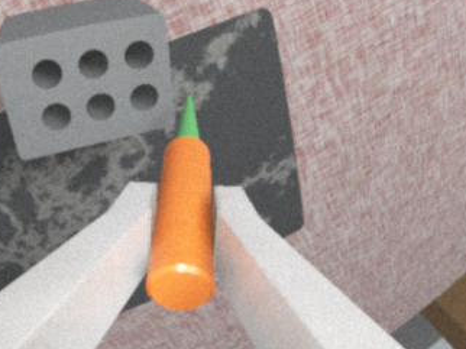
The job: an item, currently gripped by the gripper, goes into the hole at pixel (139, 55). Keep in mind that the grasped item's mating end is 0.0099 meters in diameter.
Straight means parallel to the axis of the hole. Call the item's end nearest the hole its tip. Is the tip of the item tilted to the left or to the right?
The tip is tilted to the right.
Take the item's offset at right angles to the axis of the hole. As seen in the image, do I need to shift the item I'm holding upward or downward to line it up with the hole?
upward
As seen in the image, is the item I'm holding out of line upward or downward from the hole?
downward
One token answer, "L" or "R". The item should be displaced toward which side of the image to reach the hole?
L
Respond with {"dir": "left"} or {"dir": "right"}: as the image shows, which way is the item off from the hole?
{"dir": "right"}
